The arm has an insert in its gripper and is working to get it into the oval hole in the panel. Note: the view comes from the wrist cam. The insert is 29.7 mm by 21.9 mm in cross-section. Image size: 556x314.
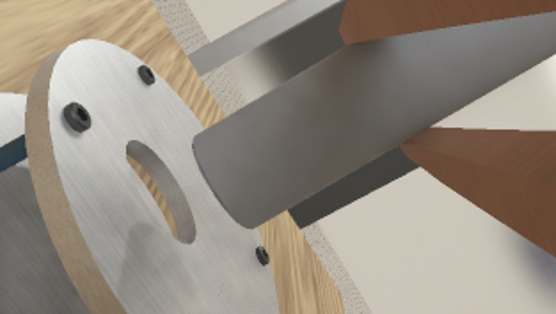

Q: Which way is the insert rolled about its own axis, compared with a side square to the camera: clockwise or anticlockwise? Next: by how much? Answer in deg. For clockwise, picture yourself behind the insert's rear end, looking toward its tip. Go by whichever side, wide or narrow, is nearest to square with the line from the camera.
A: 13° anticlockwise
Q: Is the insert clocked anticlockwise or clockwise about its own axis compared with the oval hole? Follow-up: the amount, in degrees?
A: 2° clockwise
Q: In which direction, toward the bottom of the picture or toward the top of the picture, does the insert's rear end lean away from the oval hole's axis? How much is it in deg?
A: 2° up
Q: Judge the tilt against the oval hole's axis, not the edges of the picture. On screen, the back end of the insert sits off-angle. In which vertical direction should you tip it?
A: Down
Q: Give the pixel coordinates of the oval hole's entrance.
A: (162, 191)
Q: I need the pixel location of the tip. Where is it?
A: (221, 184)
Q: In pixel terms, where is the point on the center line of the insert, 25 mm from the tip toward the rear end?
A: (302, 137)
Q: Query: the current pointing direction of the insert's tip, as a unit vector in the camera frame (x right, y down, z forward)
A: [-0.86, 0.51, 0.05]
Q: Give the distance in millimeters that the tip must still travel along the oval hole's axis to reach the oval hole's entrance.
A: 15.1 mm
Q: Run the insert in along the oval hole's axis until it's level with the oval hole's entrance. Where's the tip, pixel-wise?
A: (172, 210)
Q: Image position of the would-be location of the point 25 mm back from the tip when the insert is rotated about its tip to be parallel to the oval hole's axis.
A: (304, 140)
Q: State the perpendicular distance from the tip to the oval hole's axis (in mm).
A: 5.6
